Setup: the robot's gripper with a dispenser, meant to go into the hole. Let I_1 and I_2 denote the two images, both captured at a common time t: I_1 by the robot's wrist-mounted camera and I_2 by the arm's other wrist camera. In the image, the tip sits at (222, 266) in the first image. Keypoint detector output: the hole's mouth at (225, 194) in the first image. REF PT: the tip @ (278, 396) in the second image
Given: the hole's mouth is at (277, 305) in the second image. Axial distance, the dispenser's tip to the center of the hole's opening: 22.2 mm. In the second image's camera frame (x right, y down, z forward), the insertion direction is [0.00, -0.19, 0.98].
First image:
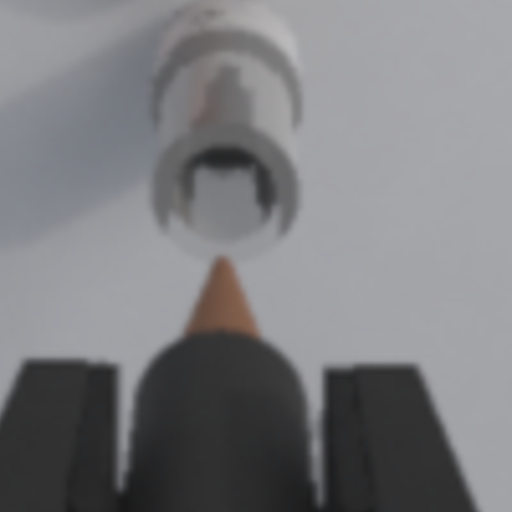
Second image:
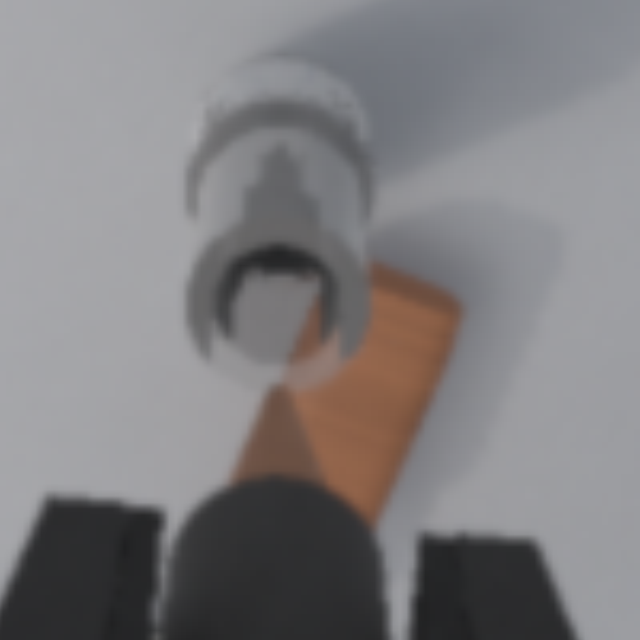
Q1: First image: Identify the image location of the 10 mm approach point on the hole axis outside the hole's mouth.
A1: (224, 224)
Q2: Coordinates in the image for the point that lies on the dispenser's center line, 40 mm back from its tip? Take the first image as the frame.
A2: (219, 457)
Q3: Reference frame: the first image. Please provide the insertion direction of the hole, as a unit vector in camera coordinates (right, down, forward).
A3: [0.00, -0.19, 0.98]
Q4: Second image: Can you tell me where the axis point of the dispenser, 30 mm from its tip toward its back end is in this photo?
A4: (275, 563)
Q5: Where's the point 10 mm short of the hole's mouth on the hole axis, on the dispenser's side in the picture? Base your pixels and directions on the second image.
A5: (277, 343)
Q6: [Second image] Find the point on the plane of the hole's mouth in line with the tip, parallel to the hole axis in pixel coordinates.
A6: (279, 306)
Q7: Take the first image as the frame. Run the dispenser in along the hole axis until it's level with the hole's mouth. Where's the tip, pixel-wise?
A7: (223, 193)
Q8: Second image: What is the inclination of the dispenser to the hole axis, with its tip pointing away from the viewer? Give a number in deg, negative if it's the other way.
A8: 0.0
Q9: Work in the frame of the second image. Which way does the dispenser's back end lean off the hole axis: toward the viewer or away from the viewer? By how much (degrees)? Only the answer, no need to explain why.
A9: 0.0°
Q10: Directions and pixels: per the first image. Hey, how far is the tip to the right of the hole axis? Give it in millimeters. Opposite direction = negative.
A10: -0.2
